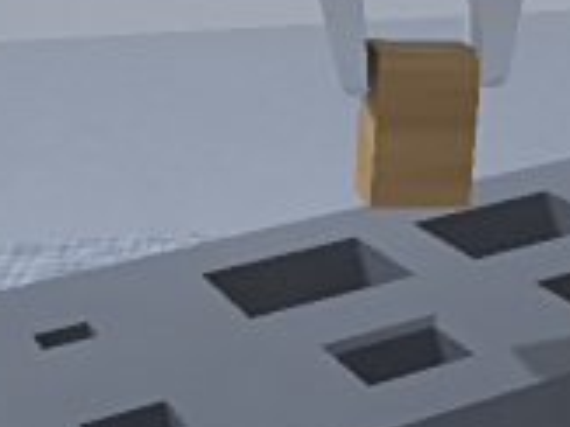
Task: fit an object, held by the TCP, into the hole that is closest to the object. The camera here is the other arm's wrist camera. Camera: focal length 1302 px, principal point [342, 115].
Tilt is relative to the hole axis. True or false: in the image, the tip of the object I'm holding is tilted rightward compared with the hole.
False

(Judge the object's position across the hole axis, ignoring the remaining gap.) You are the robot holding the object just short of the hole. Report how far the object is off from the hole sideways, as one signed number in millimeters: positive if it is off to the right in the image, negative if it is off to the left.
+2 mm
